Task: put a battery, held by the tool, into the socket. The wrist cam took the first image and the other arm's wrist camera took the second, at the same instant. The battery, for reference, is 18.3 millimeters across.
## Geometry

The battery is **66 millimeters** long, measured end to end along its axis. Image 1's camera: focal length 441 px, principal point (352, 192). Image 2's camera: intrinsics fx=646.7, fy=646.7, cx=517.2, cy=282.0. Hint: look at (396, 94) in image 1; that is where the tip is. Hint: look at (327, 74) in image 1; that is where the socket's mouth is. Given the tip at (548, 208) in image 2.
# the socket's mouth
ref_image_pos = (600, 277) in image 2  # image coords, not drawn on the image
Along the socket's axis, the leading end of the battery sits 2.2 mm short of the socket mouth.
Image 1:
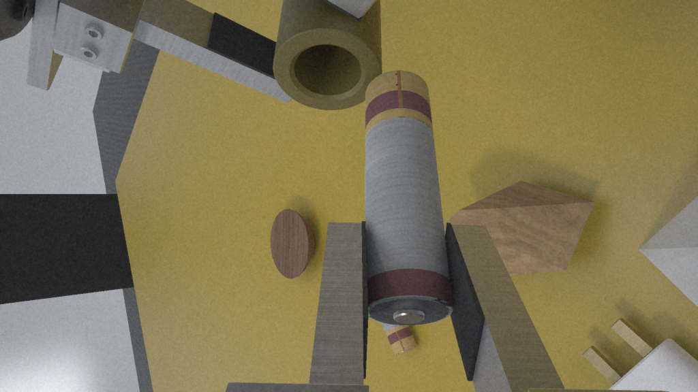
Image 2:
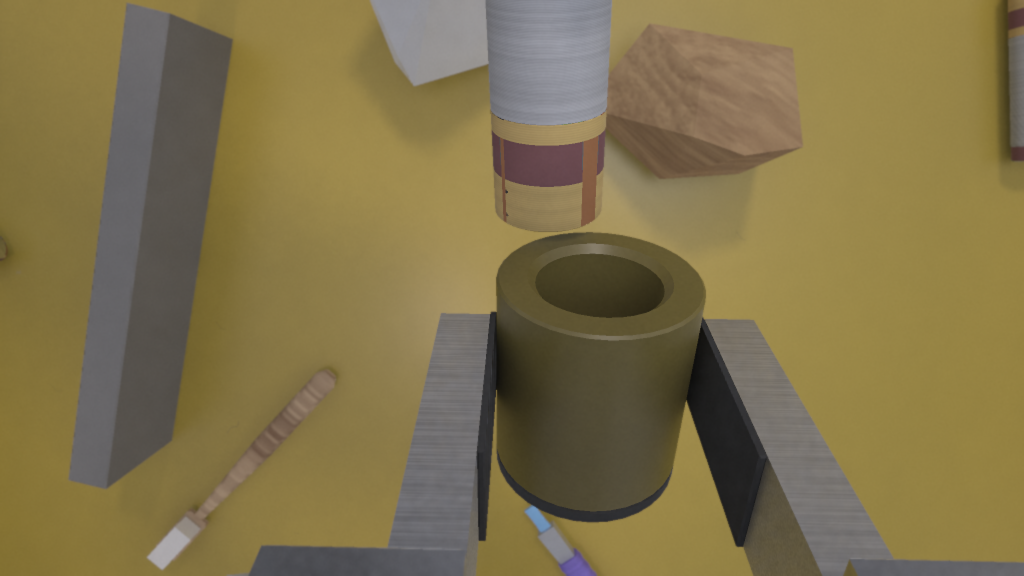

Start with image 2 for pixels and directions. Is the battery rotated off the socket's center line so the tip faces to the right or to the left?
Right
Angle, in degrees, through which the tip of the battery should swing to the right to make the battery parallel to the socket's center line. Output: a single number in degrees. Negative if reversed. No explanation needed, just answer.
-2
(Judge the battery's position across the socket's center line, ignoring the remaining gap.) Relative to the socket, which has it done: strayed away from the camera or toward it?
away
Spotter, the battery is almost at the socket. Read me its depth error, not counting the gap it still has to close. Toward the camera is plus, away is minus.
-18.6 mm
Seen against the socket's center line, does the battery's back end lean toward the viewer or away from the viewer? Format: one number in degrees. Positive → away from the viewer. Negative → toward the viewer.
-2
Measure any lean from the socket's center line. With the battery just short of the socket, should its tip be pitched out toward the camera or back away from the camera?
Out toward the camera
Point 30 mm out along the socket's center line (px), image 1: (321, 160)
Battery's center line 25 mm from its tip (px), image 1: (400, 161)
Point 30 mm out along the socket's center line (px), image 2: (619, 69)
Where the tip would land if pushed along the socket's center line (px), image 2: (547, 220)
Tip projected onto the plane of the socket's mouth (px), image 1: (396, 88)
